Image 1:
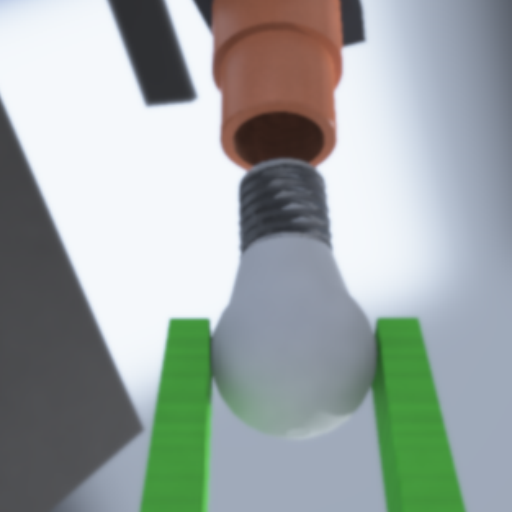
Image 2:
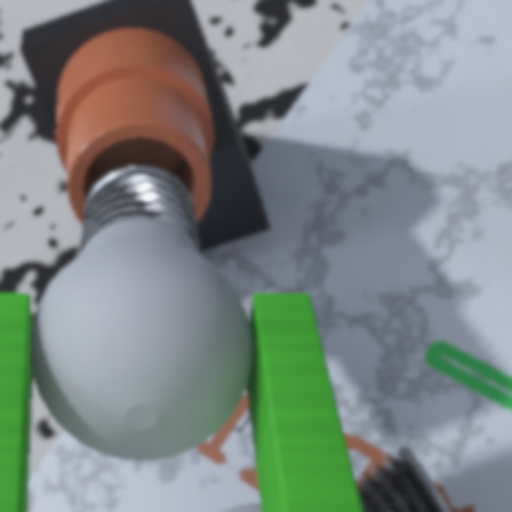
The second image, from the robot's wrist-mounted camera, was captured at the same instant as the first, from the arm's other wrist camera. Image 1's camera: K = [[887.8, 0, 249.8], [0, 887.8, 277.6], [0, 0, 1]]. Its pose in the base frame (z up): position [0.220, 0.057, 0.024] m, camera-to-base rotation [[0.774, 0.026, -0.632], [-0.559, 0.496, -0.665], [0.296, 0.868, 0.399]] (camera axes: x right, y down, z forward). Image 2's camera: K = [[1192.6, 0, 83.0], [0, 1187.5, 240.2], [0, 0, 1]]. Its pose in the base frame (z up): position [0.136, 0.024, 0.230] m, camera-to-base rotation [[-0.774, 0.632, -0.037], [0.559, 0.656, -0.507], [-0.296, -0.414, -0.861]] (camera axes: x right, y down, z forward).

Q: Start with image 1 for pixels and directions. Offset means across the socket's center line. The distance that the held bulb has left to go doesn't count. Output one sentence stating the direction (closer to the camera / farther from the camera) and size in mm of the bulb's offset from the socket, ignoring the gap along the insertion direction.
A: The bulb is 0.7 mm farther from the camera.
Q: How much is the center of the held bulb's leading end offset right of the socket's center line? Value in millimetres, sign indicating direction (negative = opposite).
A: 0.4
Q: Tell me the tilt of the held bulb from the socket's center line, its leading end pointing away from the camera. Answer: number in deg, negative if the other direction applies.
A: 0
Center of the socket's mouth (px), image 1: (278, 142)
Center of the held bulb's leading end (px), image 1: (281, 185)
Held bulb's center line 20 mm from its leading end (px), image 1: (287, 277)
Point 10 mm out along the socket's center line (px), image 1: (279, 184)
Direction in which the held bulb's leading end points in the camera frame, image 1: [-0.04, -0.86, 0.51]
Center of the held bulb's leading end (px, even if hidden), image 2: (139, 213)
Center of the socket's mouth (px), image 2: (139, 188)
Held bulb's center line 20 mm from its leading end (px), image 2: (139, 285)
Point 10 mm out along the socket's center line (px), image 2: (141, 219)
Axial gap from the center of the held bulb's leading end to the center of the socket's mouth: 9.6 mm
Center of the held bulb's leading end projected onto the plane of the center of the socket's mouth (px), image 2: (136, 184)
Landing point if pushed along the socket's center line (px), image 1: (280, 144)
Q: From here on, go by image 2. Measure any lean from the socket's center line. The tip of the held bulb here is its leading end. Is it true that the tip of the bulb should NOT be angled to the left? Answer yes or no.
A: no
